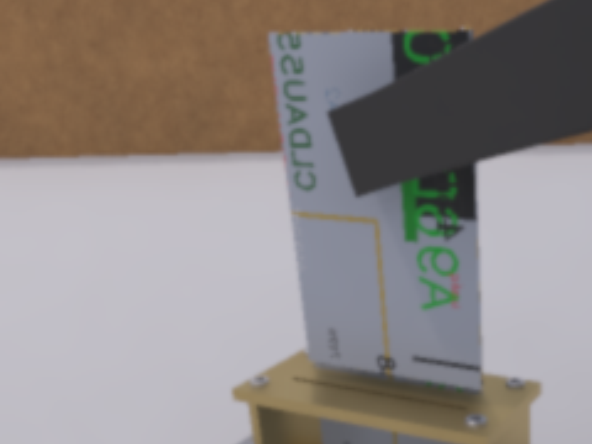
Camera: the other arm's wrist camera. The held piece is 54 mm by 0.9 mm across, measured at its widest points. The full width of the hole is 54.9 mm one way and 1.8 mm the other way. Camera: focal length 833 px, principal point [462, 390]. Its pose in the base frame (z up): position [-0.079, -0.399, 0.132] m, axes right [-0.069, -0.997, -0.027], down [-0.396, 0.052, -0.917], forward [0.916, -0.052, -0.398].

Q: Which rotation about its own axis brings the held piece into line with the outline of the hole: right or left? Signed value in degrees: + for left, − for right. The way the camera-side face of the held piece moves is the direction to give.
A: 0
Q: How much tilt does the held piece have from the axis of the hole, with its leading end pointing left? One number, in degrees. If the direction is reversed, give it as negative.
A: -1
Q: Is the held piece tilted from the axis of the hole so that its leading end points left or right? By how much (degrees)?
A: right, 1°
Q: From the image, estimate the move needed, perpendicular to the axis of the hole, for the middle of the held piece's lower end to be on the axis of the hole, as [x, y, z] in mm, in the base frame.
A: [-1.0, 4.8, 0.0]
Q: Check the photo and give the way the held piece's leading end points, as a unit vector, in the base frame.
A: [0.03, -0.01, -1.00]
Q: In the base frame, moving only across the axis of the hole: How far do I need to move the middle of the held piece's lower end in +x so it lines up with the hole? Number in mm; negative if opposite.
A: -1
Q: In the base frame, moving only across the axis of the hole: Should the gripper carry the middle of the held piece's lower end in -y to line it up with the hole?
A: no
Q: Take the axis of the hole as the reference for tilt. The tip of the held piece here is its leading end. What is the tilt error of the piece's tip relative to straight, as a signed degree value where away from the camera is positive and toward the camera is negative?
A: +2°
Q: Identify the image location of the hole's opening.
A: [375, 392]
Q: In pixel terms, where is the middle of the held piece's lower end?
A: [392, 374]
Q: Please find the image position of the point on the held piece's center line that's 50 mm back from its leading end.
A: [377, 189]
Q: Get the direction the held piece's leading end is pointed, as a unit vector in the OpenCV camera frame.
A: [0.04, 0.90, 0.43]
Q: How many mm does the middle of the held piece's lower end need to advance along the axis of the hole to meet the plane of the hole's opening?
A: 5 mm
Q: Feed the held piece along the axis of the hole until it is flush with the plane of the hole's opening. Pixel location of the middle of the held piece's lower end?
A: [393, 390]
